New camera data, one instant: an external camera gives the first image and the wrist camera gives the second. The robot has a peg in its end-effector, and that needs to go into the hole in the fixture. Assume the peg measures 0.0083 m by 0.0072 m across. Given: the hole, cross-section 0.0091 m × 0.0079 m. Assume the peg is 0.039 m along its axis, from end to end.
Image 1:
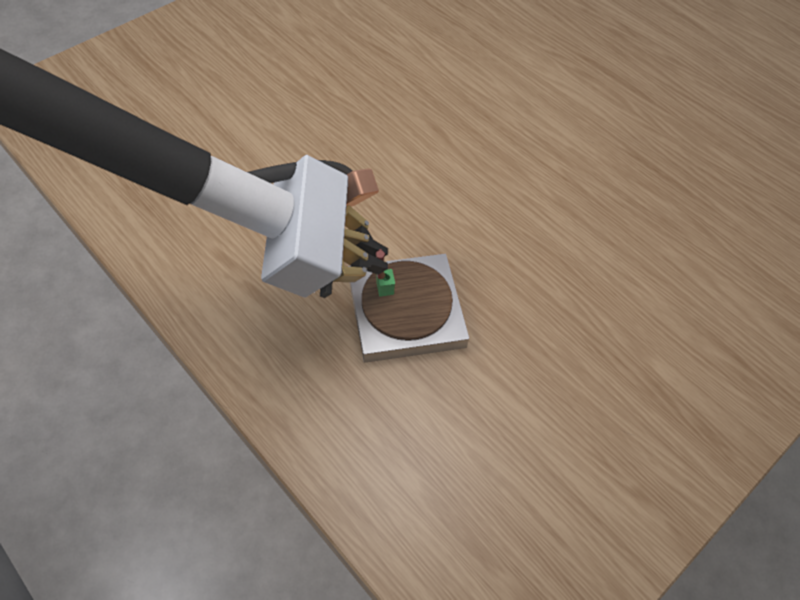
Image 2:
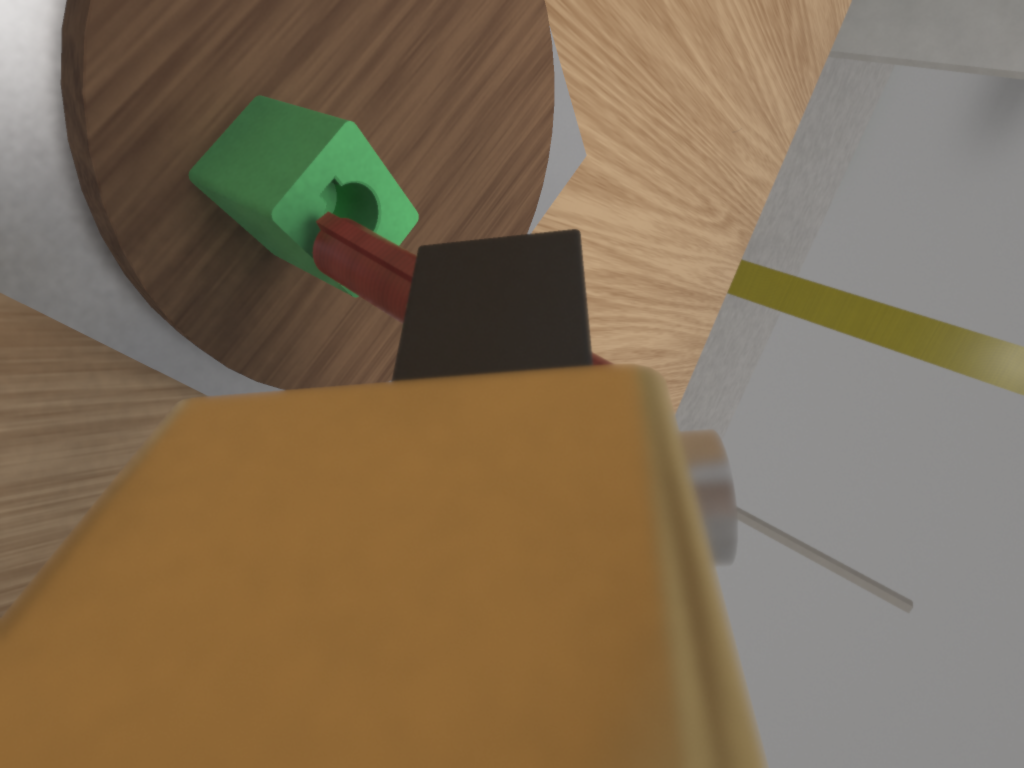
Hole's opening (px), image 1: (385, 277)
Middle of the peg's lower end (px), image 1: (380, 276)
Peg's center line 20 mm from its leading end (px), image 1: (380, 265)
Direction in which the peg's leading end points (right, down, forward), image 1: [0.00, 0.47, 0.88]
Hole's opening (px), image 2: (353, 216)
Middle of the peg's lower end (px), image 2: (339, 247)
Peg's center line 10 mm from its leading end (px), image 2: (395, 281)
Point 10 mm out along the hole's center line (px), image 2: (408, 239)
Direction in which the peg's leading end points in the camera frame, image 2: [-0.76, -0.48, 0.43]
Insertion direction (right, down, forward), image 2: [-0.77, -0.41, 0.49]
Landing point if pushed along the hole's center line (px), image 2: (327, 242)
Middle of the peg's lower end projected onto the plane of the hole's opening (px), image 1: (380, 277)
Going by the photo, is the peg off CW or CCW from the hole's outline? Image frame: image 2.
It's off 12° CW.
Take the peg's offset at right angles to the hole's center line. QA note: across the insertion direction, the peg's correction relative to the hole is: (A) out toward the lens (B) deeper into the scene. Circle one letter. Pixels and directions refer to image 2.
B
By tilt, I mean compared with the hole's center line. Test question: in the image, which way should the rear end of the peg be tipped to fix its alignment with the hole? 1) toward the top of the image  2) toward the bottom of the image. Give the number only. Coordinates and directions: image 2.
1
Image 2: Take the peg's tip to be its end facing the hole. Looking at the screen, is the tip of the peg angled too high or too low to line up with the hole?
Too high
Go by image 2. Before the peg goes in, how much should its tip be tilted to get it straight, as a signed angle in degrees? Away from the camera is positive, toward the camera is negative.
+3°
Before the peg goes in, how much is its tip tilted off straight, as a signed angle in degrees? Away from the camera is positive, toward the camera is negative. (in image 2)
-3°
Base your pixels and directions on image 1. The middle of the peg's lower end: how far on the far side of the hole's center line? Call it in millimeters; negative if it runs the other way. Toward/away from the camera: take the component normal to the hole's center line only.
-0.3
